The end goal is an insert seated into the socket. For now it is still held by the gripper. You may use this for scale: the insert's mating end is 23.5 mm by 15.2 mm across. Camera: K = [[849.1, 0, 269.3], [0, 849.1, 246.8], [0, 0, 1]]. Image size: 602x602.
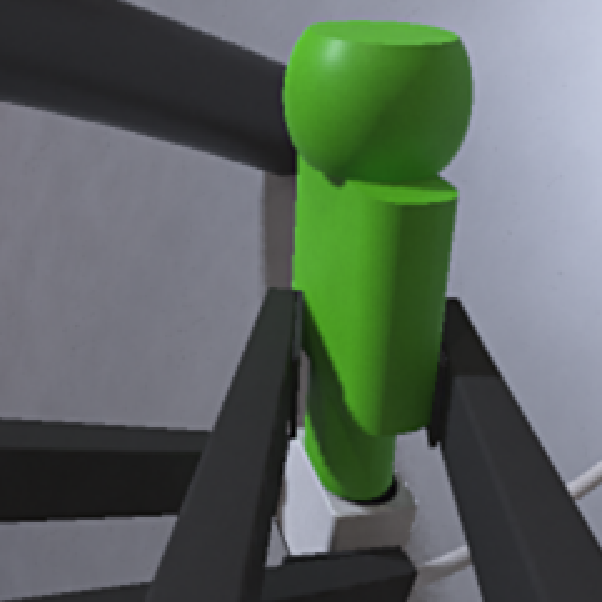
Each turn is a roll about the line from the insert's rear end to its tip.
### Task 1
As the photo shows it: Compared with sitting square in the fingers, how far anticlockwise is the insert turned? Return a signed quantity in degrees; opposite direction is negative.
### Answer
+18

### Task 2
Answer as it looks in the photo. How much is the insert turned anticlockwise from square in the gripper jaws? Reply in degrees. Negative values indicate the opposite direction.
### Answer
+18

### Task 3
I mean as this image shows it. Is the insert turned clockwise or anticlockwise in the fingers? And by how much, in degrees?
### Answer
18° anticlockwise
